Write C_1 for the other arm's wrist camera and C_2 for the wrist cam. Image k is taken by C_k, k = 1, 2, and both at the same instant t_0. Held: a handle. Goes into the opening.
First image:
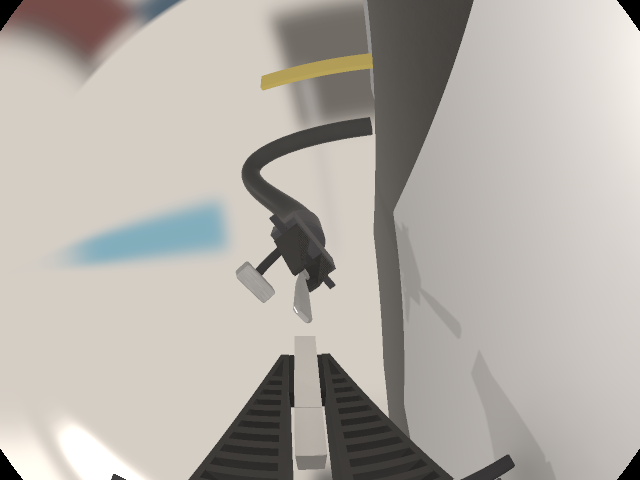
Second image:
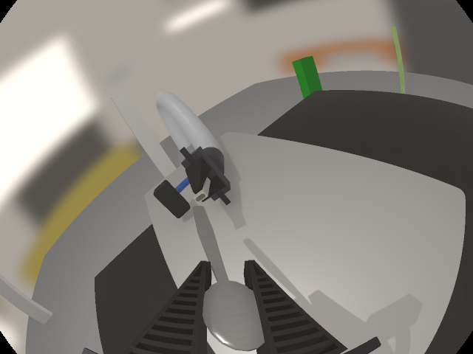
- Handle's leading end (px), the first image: (302, 316)
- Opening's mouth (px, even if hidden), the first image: (305, 348)
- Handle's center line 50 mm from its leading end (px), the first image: (302, 292)
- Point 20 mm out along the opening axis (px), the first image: (304, 321)
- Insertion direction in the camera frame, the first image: [0.08, 0.34, -0.94]
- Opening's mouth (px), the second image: (200, 197)
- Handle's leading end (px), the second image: (197, 206)
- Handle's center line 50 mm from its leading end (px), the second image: (203, 225)
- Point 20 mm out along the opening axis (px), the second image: (198, 205)
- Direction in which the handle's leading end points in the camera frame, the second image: [-0.30, -0.16, 0.94]
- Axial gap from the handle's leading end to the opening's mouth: 24.5 mm
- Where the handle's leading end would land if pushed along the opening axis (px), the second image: (200, 197)
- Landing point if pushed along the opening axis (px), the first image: (303, 349)
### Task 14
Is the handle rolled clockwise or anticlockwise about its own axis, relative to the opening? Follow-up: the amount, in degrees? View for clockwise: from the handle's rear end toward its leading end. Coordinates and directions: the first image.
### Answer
Clockwise, 41.7 deg
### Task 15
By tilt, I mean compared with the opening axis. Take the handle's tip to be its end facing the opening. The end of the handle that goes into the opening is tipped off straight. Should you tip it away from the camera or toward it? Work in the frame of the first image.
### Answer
away
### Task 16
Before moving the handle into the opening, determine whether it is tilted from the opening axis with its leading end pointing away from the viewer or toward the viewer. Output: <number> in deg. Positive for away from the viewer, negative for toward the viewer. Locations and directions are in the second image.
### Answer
+13.5
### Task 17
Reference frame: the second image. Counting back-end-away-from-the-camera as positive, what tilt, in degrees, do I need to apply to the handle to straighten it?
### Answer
13.5 degrees
